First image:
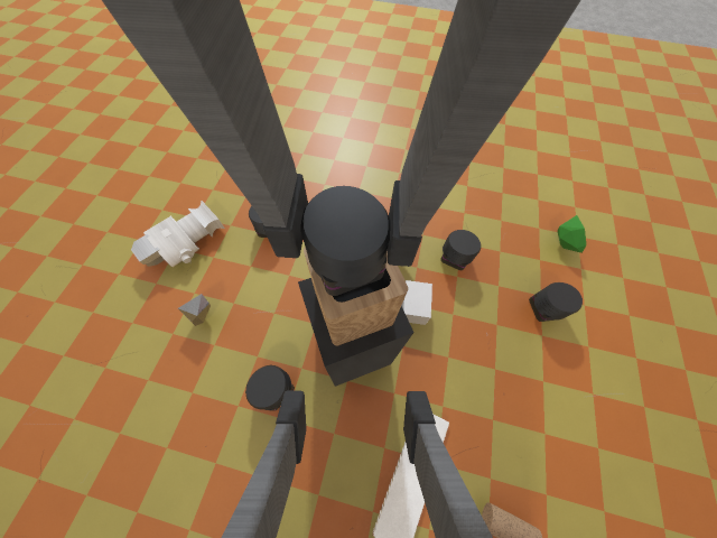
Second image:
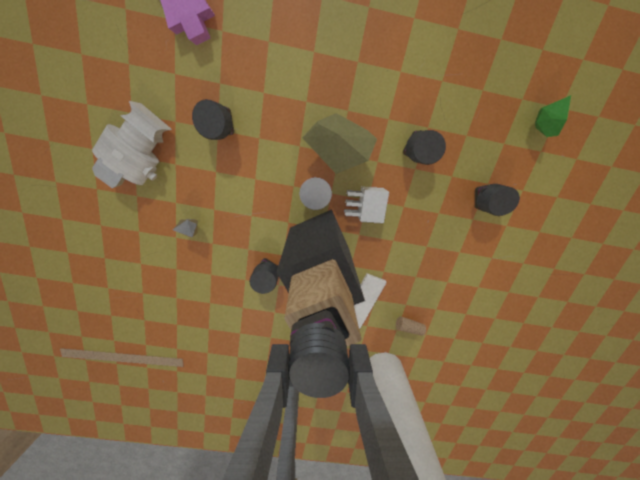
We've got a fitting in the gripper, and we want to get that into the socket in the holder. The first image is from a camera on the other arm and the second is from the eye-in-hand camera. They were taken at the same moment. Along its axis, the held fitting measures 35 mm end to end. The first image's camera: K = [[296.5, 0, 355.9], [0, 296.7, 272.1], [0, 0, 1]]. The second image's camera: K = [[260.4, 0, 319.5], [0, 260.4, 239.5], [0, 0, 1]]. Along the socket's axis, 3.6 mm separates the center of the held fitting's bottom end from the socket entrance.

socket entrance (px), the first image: [354, 268]
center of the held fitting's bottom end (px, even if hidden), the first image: [347, 263]
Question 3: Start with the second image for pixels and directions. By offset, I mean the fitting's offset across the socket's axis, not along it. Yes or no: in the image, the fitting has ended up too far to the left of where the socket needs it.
Yes
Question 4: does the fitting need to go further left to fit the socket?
no
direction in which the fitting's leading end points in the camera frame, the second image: [-0.02, -0.37, 0.93]
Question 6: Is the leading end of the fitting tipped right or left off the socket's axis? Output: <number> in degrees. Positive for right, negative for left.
-0.1
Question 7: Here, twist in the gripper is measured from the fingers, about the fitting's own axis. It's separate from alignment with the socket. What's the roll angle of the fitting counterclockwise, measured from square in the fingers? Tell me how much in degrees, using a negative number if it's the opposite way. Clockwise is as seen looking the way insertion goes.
26.5
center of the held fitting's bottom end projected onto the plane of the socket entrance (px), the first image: [347, 266]
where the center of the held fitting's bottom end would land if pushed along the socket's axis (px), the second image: [318, 327]
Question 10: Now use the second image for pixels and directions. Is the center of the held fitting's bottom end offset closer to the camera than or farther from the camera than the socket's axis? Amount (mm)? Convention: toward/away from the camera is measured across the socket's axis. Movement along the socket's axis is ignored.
closer, 0.9 mm
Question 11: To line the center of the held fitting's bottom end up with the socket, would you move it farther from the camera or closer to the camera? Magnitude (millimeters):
farther, 0.9 mm
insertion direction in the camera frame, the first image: [-0.01, 0.44, 0.90]
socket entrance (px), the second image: [323, 328]
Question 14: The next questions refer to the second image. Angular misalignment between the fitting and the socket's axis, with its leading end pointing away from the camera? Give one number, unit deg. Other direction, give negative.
-0.8
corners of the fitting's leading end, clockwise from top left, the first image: [311, 249], [362, 232], [384, 277], [330, 297]
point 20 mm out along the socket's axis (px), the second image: [324, 351]
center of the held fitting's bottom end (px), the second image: [318, 331]
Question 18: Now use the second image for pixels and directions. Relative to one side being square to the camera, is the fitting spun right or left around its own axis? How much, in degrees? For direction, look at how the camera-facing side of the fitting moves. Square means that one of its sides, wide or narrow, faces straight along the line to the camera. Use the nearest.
left, 24.9°
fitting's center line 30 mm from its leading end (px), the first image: [346, 228]
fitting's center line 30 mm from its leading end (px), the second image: [319, 368]
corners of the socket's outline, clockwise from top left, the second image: [294, 320], [335, 304], [351, 337], [313, 351]
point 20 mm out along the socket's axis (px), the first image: [354, 247]
